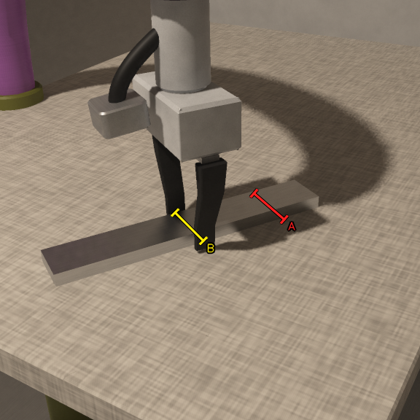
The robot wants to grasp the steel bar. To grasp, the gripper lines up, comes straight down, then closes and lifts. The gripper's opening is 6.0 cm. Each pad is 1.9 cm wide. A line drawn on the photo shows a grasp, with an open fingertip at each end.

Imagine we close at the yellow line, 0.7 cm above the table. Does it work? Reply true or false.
true
